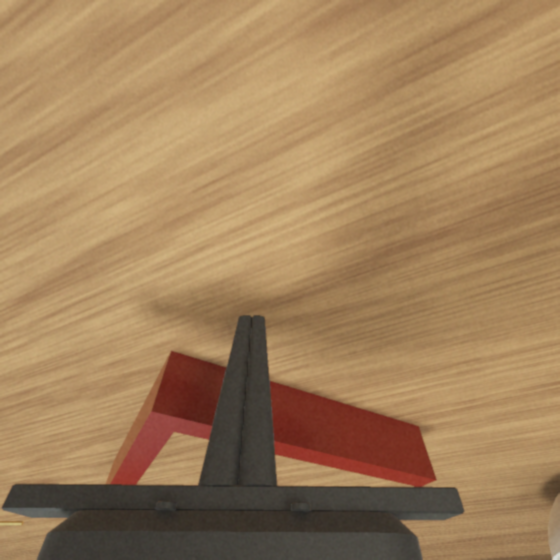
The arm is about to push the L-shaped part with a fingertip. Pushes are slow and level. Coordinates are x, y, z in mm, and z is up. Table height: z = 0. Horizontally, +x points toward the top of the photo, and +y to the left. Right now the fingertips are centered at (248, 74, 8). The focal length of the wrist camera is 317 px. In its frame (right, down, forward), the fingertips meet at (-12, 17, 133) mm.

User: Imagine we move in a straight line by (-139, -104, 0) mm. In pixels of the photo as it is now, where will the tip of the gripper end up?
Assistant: (411, 455)

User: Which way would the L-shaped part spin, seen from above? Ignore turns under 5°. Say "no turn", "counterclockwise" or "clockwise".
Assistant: clockwise
